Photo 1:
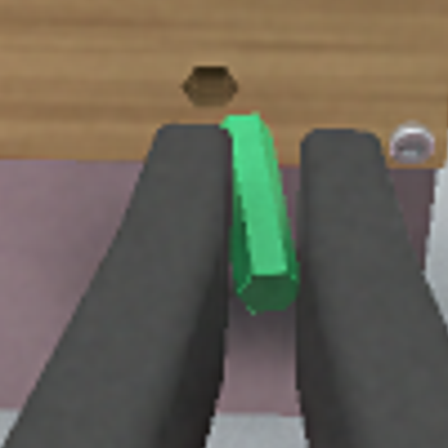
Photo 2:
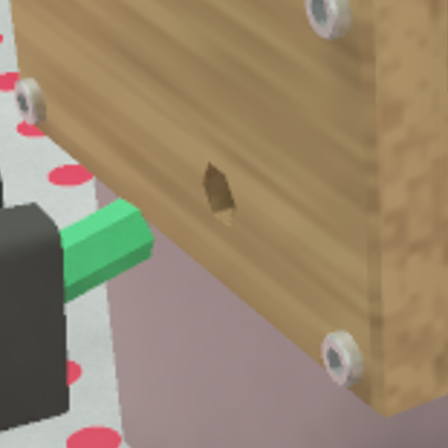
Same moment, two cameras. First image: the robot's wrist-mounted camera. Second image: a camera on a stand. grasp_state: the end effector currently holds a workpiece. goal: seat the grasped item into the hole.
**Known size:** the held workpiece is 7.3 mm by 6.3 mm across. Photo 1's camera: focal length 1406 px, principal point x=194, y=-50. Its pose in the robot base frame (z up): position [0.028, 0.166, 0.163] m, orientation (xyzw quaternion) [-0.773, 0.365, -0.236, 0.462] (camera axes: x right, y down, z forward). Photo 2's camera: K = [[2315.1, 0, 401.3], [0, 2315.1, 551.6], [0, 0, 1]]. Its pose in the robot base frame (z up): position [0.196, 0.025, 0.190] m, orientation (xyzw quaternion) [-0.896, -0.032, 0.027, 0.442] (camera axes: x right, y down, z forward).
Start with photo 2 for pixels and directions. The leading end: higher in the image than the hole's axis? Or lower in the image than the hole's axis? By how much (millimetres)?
lower, 0.6 mm
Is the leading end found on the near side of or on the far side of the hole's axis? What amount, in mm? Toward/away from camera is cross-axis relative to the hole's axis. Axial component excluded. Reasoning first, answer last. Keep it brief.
Photo 2: leading end at x=136, y=227, hole at x=219, y=194
Photo 1: leading end at x=241, y=133, hole at x=210, y=87
Let g be the gap along the axis, d the offset away from photo 2's camera, and s the offset downward in photo 2
s ≈ 0.6 mm
In photo 2 it looks 9.8 mm out along the axis: 0.91 g + 0.41 d = 9.8
In photo 1 it looks 3.8 mm across the axis (right is positive): -0.87 d + 0.49 s = 3.8
Solving: g = 12.6 mm, d = -4.0 mm
Answer: near side, 4.0 mm
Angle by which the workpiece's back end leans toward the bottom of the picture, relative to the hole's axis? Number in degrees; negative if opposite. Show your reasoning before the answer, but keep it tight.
Leading end at x=136, y=227
10 mm back along its center line: x=62, y=267
If it were straight, that would be at x=56, y=253
The difference has a component of 14.9 px toward the bottom of the picture
At about 9.25 px/mm, that's 14.9 / 9.25 = 1.6 mm
Its back end leans asin(1.6 / 10) = 9° that way, so its leading end points toward the top of the picture
Answer: +9
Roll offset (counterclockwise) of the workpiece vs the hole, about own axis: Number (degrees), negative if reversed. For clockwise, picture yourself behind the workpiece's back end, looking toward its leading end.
+2
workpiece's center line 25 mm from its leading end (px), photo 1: x=268, y=286
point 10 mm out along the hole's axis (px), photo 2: x=142, y=219
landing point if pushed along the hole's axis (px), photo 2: x=234, y=195
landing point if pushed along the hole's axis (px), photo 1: x=239, y=78
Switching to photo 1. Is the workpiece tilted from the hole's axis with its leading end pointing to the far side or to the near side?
near side
